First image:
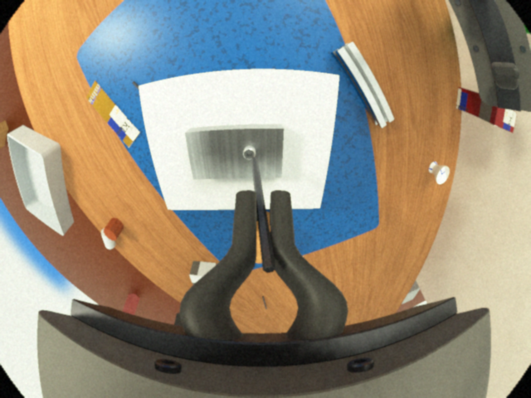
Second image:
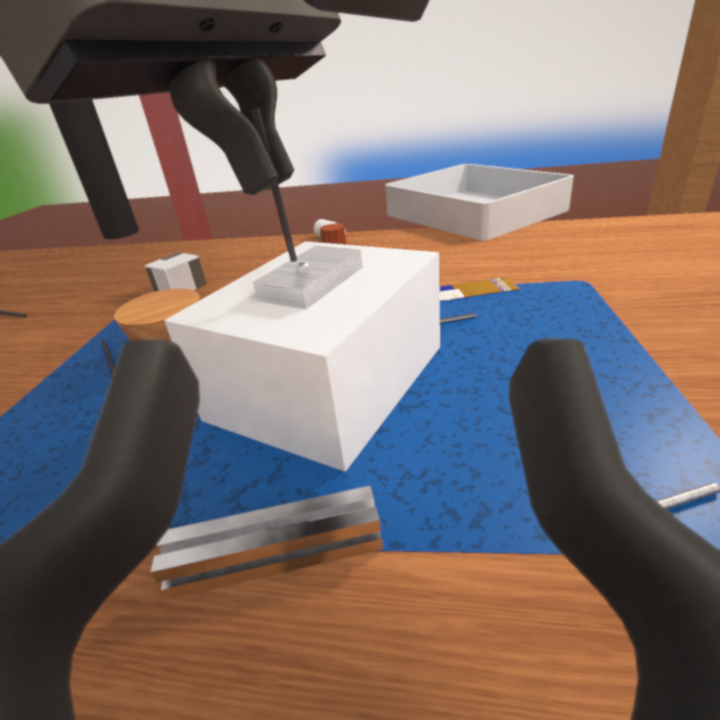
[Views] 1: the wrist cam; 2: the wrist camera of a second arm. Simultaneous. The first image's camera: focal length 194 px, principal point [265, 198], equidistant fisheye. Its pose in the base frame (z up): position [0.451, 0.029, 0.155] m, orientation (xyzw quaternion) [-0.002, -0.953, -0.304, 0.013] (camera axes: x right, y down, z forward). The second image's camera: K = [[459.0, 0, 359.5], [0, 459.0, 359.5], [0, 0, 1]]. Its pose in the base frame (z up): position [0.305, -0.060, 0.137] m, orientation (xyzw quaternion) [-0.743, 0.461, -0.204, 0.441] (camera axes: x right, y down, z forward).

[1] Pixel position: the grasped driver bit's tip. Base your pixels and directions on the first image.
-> [254, 159]
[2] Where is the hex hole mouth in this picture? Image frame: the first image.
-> [249, 154]
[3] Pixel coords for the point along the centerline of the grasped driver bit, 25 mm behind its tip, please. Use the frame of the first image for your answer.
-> [258, 188]
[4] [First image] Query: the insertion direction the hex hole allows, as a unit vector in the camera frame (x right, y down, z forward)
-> [-0.03, -0.58, 0.82]
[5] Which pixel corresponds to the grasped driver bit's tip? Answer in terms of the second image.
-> [294, 260]
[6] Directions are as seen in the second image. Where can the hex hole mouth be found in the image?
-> [301, 263]
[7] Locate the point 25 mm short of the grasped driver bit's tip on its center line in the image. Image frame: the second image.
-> [279, 203]
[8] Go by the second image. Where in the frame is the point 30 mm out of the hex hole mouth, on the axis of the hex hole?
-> [288, 193]
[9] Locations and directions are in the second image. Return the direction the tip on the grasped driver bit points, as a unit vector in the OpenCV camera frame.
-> [0.15, 0.80, 0.57]
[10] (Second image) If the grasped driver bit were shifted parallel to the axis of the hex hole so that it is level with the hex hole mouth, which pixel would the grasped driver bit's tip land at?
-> [294, 265]
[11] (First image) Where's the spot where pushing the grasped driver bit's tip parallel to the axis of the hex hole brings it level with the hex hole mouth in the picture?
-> [254, 157]
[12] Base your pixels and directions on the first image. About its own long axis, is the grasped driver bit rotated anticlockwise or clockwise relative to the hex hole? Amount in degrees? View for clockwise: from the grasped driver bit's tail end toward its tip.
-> Unclear from this view: somewhere between 40 degrees clockwise and 0 degrees. A closer look or another angle would help.
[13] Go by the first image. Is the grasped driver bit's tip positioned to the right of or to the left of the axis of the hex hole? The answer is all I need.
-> Right
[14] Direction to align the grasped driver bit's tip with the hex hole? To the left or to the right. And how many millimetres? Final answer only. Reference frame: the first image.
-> Left, 3 mm
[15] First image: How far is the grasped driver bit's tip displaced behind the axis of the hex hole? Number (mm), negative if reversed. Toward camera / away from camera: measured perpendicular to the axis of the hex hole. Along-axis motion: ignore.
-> 2
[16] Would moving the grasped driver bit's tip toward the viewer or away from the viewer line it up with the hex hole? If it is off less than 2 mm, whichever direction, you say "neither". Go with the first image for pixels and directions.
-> neither
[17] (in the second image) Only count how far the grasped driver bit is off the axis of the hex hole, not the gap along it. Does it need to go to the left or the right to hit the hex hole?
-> right
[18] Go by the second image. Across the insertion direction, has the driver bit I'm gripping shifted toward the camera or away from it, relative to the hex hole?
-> It has shifted toward the camera.
